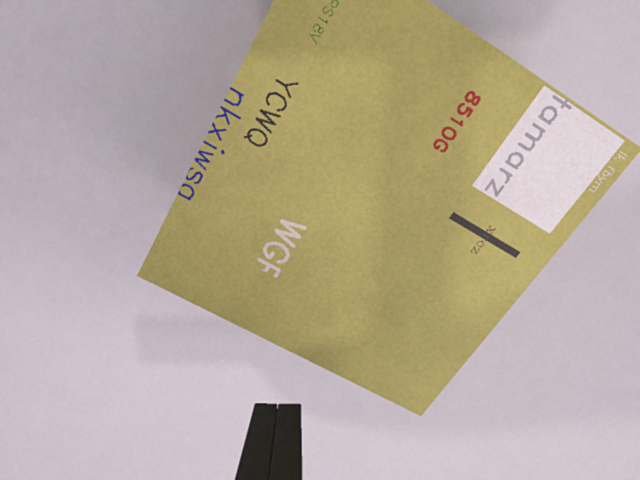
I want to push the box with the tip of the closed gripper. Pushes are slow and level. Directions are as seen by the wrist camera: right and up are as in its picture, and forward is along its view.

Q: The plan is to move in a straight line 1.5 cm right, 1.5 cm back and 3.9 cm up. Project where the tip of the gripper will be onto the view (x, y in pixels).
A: (332, 291)

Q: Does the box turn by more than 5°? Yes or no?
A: No

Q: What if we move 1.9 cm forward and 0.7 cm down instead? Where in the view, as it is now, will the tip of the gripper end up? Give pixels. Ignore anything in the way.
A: (283, 424)

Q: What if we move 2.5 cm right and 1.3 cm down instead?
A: (367, 469)

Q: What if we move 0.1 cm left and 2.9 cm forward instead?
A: (283, 390)

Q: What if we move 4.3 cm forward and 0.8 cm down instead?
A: (288, 399)
